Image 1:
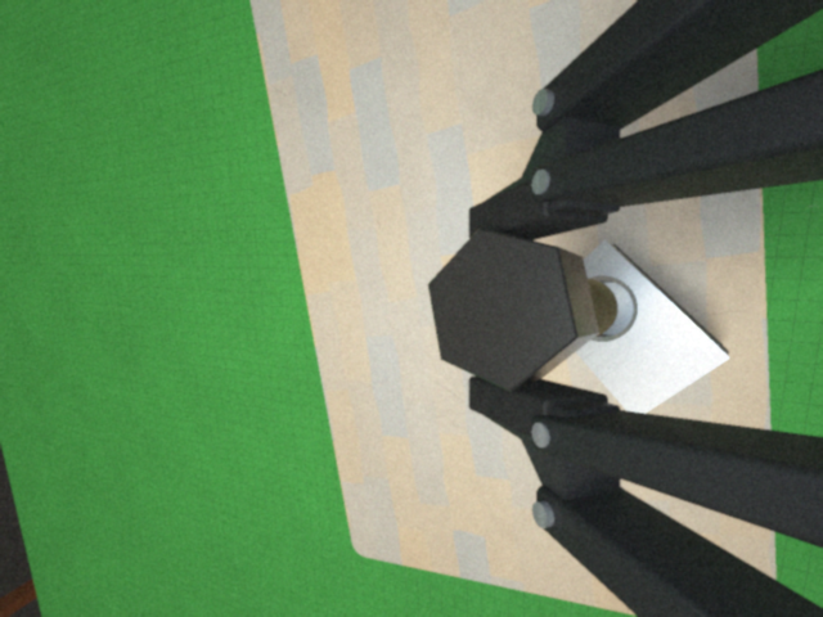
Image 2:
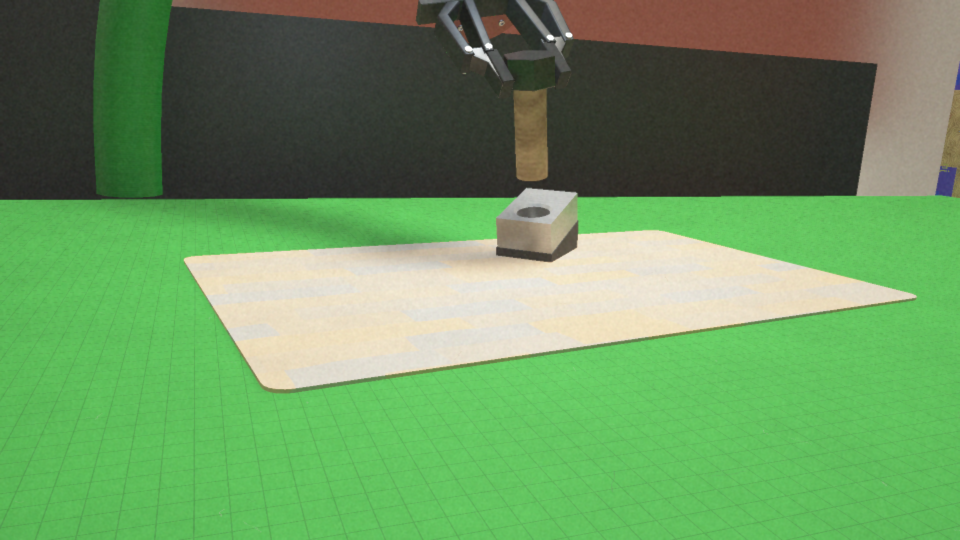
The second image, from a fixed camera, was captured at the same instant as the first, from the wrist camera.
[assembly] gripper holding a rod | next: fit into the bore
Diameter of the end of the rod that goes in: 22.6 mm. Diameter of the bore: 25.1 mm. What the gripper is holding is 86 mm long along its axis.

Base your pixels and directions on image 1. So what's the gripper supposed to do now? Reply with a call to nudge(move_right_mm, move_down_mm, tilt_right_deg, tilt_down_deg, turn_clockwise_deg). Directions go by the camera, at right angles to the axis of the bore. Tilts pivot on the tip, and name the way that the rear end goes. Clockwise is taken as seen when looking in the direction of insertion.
nudge(0.2, 0.2, 0, 0, 0)
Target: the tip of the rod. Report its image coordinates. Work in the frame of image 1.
[585, 308]
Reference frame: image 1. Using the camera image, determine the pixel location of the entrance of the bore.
[600, 308]
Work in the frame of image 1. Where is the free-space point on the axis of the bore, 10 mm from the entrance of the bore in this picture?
[595, 308]
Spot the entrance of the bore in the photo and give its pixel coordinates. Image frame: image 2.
[533, 210]
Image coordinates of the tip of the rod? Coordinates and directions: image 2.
[532, 175]
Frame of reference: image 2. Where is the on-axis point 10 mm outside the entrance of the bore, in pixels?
[532, 197]
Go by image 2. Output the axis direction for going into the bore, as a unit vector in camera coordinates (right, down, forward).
[0.06, 0.90, 0.44]
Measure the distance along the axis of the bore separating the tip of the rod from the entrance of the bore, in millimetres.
27.1 mm
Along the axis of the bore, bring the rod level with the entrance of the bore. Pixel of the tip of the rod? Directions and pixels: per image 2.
[533, 210]
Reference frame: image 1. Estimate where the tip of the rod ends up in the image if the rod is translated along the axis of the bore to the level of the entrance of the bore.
[600, 308]
